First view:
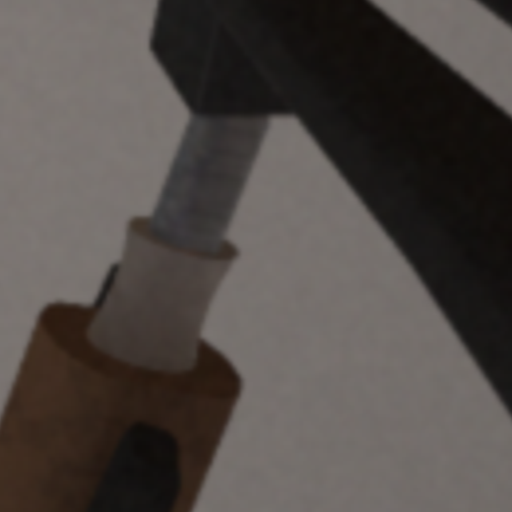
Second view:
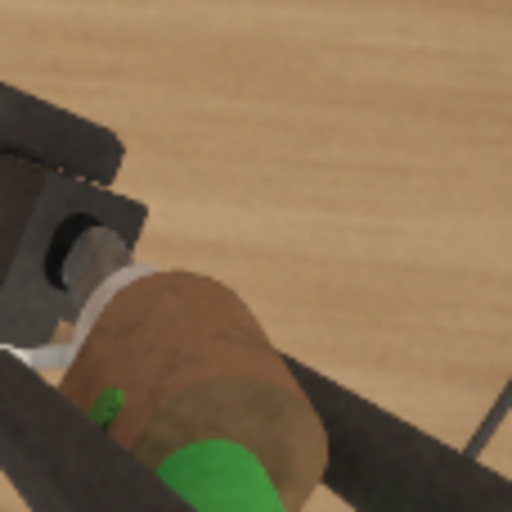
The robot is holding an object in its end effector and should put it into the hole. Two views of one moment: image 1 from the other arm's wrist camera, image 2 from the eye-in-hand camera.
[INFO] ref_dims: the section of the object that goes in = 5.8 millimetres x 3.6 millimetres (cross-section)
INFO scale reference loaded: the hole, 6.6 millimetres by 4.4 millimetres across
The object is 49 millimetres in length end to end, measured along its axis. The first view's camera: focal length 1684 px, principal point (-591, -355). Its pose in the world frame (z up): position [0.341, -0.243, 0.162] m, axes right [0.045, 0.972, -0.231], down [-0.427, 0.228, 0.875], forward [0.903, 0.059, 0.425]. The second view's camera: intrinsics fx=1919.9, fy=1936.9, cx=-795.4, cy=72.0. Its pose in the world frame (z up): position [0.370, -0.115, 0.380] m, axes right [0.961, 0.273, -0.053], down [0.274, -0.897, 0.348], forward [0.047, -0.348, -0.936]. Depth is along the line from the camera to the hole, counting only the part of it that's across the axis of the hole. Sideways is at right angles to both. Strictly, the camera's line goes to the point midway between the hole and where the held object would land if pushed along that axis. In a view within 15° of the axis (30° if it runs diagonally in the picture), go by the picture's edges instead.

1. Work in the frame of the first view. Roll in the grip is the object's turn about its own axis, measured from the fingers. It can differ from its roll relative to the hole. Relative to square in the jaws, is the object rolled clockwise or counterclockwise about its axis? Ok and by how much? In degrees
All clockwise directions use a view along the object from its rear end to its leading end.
clockwise, 20°
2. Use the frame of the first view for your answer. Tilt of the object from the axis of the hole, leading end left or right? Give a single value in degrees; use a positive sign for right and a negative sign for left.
7
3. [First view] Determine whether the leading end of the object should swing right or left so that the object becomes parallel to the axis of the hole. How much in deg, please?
left, 7°
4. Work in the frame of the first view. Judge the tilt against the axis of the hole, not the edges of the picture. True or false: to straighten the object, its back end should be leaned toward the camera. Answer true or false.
false
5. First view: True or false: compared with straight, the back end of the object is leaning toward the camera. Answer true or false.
true
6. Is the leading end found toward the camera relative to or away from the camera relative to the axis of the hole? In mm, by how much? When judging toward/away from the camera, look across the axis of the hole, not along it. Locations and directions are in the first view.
away, 0.1 mm
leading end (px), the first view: (234, 107)
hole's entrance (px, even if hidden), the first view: (239, 78)
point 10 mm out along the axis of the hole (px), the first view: (216, 177)
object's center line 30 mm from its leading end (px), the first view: (111, 422)
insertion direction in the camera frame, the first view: [-0.01, -0.91, -0.41]
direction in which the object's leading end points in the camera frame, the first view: [0.23, -0.95, -0.23]
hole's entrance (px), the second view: (74, 252)
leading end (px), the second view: (91, 258)
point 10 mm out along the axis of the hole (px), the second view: (132, 279)
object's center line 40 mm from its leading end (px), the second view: (207, 502)
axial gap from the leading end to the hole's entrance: 2.9 mm
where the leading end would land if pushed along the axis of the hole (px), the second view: (75, 250)
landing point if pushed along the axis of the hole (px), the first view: (241, 78)
